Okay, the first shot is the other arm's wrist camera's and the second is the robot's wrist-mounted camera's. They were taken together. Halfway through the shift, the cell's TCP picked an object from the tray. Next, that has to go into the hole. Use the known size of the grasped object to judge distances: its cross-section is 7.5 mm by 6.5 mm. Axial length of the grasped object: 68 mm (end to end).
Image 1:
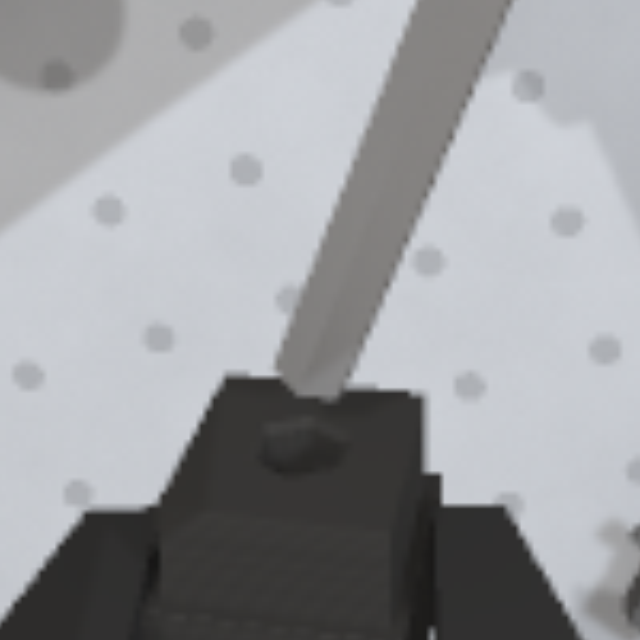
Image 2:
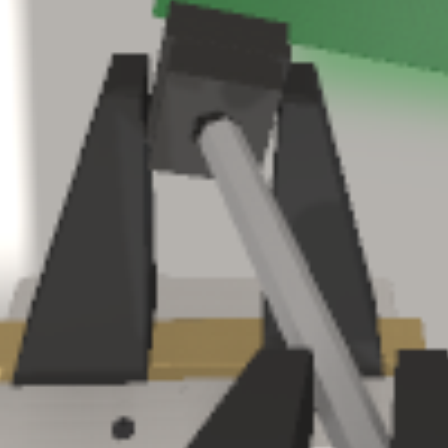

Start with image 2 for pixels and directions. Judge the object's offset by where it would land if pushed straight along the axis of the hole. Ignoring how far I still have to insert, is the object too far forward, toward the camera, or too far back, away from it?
It's too far forward.
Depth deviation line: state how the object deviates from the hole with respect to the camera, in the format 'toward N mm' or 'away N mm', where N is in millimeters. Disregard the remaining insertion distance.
toward 3.3 mm
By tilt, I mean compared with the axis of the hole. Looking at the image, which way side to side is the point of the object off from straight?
Left
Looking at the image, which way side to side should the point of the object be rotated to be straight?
Right
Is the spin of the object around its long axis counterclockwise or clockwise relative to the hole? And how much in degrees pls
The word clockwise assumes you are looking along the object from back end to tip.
Can't tell exactly from this view: somewhere between 13° clockwise and 18° counterclockwise. A closer look or another angle would help.
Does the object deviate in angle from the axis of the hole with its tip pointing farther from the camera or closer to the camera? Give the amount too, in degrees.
8° closer
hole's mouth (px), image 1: x=300, y=445
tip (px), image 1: x=310, y=376
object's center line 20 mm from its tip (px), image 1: x=382, y=201
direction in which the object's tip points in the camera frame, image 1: [-0.33, 0.82, 0.47]
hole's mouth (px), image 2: x=214, y=131
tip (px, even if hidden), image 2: x=218, y=132
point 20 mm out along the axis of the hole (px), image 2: x=210, y=200
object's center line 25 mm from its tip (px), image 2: x=266, y=236
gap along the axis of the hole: 5.3 mm
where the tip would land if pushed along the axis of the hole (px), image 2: x=219, y=116
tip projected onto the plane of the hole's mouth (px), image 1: x=310, y=425
